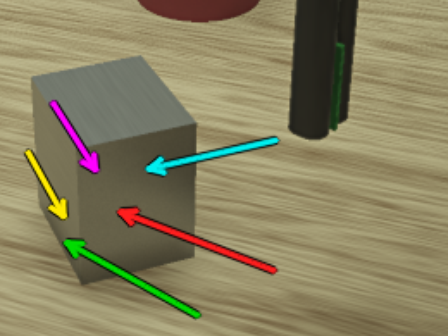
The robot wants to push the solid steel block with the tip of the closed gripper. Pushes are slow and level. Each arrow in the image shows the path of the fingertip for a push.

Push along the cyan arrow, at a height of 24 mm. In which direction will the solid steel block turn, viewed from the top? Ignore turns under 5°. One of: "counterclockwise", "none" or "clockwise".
none
